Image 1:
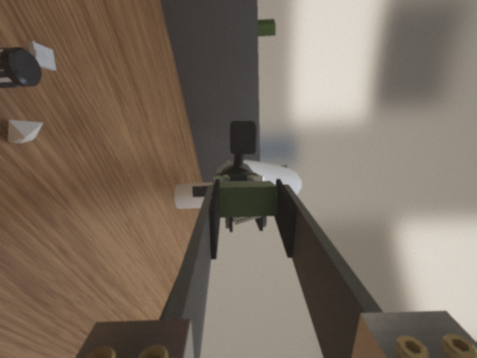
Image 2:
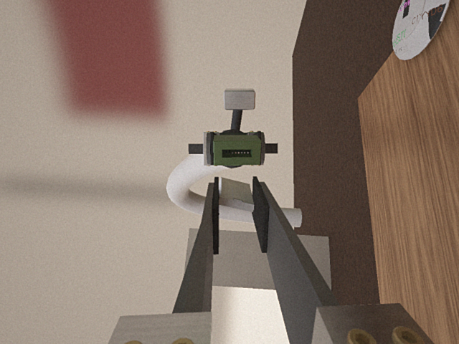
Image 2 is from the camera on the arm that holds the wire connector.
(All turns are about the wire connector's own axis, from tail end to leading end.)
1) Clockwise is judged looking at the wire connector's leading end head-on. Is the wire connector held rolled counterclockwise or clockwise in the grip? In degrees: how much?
counterclockwise, 16°
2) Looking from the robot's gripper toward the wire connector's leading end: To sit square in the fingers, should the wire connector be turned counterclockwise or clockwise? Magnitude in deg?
counterclockwise, 16°
